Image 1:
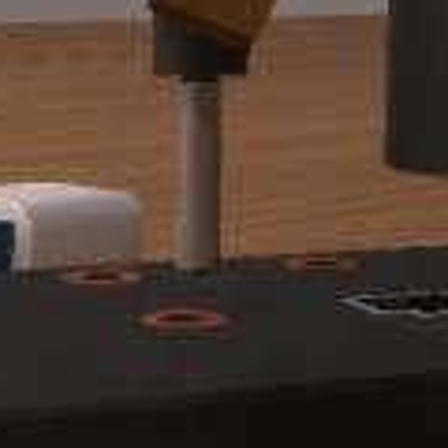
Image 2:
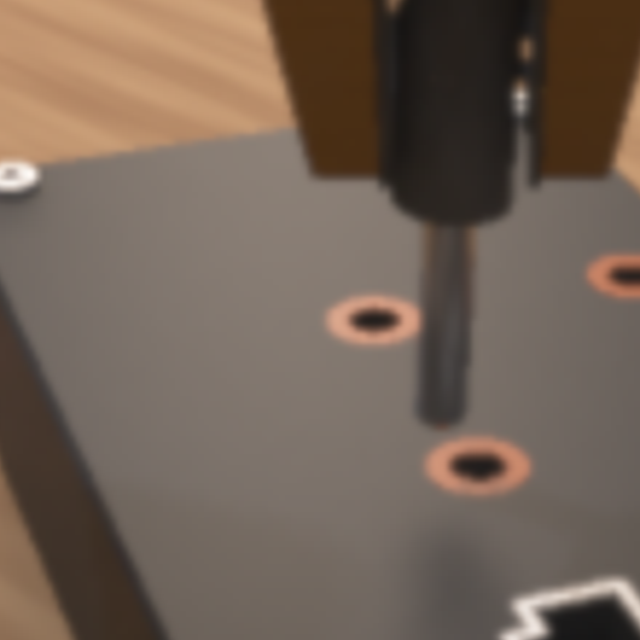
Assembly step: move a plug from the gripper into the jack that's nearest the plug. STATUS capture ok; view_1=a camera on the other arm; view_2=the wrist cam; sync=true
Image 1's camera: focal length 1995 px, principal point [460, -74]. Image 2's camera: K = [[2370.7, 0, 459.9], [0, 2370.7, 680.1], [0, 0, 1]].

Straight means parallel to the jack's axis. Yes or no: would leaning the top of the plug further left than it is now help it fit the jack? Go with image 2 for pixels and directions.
yes

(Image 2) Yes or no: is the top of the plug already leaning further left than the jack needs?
no

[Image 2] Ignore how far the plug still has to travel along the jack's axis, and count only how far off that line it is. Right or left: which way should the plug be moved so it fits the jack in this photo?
right

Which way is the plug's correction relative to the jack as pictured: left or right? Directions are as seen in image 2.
Right

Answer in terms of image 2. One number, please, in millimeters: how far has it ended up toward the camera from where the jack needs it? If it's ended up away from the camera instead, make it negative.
+1.1 mm
